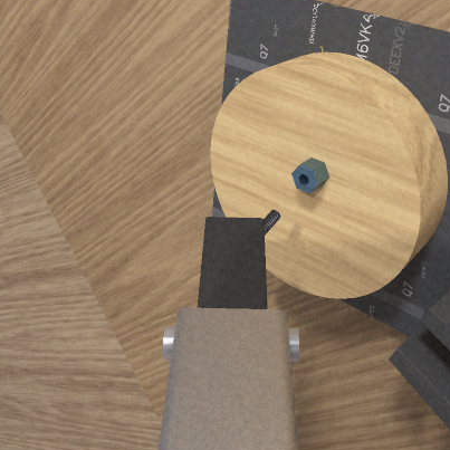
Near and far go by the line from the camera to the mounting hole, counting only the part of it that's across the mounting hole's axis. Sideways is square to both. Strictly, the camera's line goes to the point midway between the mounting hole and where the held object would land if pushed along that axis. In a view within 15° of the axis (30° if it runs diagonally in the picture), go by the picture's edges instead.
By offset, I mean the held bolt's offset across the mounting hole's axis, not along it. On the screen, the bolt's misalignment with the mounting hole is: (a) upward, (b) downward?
(b) downward
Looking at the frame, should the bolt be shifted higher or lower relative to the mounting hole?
Higher
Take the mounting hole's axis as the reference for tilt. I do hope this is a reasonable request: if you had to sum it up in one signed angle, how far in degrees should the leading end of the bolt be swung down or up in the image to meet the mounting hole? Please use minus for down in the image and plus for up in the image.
-11°
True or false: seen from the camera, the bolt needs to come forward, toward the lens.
False
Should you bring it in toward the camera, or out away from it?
Out away from it
